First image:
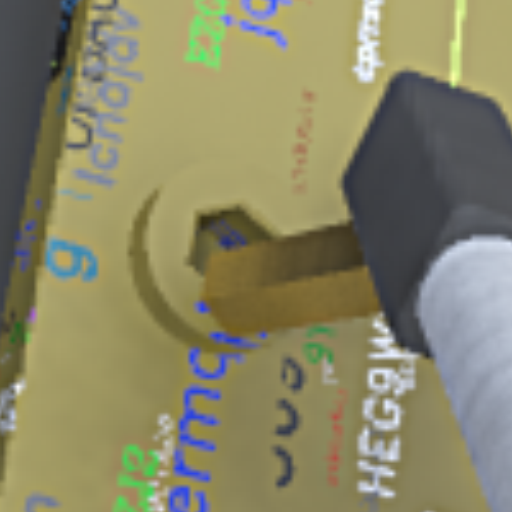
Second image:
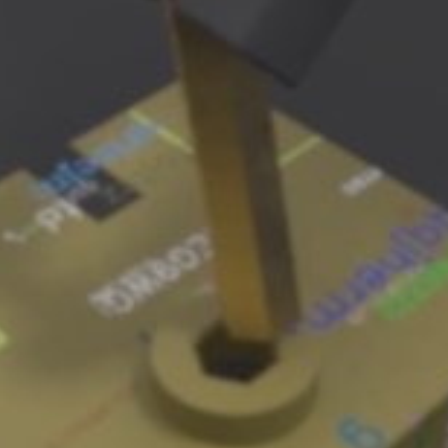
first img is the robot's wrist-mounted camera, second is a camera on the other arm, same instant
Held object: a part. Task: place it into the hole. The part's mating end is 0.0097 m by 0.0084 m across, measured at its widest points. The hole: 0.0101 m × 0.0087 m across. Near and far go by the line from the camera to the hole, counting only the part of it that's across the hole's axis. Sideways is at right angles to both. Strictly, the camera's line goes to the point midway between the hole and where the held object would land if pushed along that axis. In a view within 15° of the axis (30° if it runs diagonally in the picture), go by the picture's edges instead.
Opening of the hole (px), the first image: [236, 250]
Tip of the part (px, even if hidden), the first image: [235, 293]
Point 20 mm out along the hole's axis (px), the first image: [312, 203]
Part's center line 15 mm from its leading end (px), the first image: [325, 275]
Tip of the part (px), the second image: [263, 321]
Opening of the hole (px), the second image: [235, 349]
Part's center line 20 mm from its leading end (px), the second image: [237, 171]
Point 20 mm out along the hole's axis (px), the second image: [237, 217]
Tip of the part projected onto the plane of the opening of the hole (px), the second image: [262, 328]
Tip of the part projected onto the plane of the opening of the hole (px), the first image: [232, 294]
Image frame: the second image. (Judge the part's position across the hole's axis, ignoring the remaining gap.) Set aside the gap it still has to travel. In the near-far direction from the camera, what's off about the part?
It's too far from the camera.
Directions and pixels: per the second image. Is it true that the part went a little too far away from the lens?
Yes
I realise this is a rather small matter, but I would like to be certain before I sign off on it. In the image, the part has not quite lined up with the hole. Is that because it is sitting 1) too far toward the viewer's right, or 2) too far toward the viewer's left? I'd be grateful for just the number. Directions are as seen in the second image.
1
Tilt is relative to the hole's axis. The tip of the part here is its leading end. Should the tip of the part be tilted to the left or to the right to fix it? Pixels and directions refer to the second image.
The tip should be tilted to the left.
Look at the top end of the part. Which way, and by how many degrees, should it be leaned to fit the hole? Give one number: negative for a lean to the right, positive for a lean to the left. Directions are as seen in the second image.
-9°
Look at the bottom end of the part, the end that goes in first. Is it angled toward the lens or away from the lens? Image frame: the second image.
toward
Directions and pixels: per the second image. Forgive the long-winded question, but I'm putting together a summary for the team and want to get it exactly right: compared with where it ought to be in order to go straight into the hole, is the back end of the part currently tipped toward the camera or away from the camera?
Away
